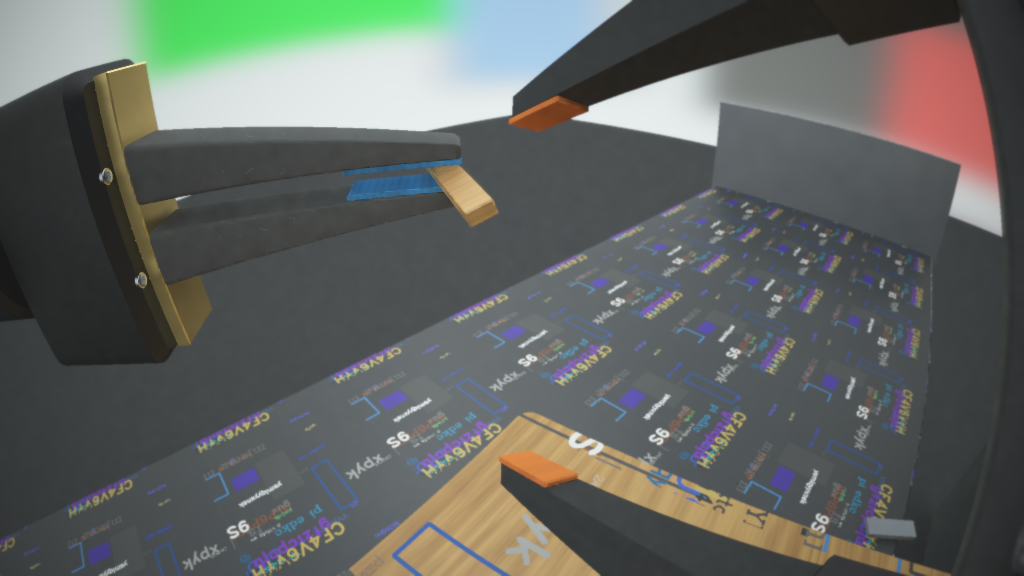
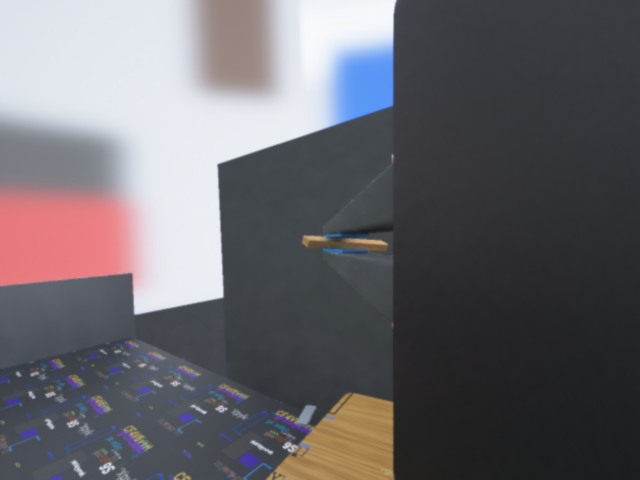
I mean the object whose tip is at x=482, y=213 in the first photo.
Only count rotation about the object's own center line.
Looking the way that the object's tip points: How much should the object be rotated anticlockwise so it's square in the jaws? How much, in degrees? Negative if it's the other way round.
19
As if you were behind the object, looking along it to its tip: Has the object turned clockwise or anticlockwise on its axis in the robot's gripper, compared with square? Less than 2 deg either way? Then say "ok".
clockwise
